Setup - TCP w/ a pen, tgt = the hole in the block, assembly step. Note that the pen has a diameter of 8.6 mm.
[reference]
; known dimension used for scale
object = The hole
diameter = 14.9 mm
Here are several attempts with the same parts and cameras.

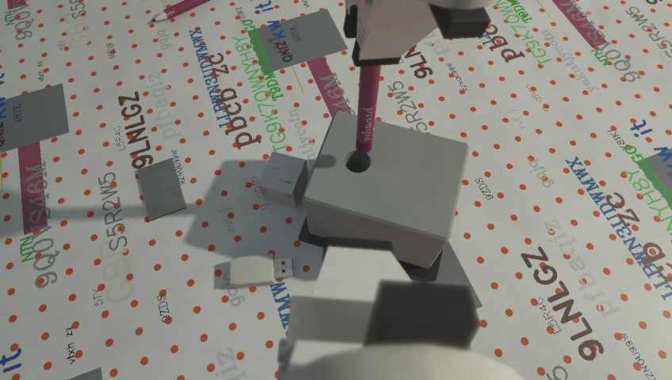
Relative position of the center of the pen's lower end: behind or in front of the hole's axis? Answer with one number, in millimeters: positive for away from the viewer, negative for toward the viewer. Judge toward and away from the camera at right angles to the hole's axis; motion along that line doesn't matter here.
1.2
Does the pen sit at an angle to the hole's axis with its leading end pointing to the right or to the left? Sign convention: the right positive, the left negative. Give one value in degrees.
0
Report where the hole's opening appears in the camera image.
(357, 161)
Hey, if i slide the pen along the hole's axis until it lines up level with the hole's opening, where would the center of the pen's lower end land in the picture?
(362, 159)
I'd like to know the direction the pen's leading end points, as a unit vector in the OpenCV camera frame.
[0.00, 0.43, 0.90]
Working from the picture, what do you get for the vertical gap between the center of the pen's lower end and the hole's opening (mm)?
13.1 mm

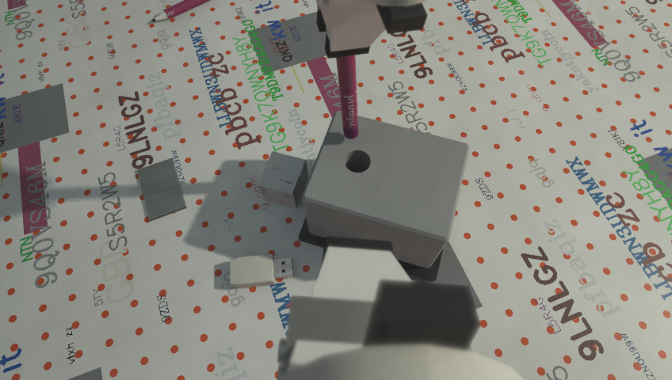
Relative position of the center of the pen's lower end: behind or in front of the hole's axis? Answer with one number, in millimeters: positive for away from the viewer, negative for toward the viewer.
15.5
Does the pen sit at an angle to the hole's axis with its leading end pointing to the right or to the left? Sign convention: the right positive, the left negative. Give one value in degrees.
3
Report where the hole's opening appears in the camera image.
(357, 161)
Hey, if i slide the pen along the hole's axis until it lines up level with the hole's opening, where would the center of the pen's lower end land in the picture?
(350, 138)
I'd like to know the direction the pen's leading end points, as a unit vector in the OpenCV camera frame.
[0.06, 0.41, 0.91]
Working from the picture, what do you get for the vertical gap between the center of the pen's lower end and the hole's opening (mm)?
4.8 mm
